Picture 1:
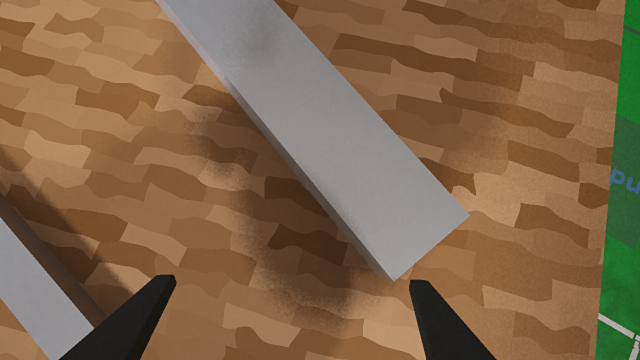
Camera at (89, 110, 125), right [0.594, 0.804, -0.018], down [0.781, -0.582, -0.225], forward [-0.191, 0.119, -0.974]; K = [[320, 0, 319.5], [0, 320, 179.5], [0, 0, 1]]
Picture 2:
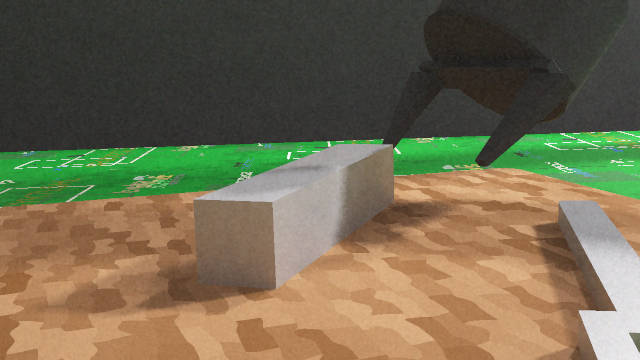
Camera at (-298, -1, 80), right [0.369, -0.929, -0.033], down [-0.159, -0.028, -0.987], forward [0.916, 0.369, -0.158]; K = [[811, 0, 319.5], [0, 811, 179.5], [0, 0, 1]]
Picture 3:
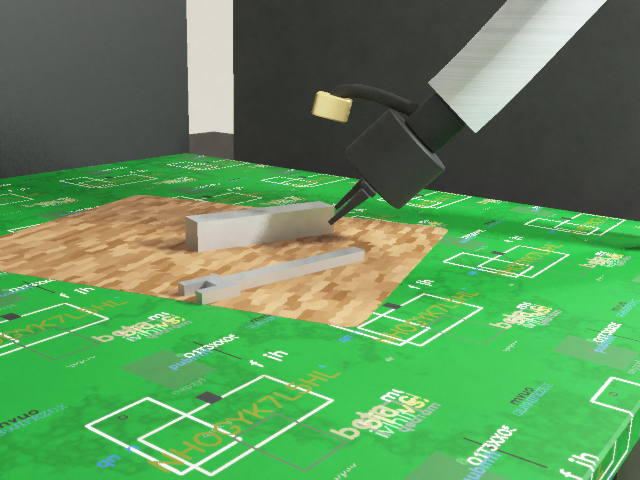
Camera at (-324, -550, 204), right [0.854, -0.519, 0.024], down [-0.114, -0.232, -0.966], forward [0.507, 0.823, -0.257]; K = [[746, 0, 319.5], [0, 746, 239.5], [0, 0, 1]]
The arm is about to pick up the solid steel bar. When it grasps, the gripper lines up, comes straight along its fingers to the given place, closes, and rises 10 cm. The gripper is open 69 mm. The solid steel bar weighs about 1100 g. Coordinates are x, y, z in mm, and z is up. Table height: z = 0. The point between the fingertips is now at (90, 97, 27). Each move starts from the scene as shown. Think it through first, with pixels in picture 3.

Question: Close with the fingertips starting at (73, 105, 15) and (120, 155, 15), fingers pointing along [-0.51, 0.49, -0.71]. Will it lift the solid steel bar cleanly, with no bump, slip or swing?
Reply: Open fingertips: (314, 226) and (327, 212)
Their height above the table: 15 mm
Way in: clear.
The fingers overlap it by 20 mm from their tips.
They meet a corner or a slope.
That's too steep for friction to hold.
Answer: No

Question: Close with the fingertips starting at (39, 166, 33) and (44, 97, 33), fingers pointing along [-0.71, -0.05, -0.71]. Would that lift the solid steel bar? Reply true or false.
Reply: Open fingertips: (260, 201) and (295, 213)
Their height above the table: 33 mm
Way in: clear.
Between the pads: nothing. They close 1 mm to the side of it.
Answer: false

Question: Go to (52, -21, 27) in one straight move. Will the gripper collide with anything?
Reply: Path of the gripper's tip: (332, 215) to (367, 246)
Height above the table: 27 mm to 27 mm
Nothing is in the way.
Answer: No
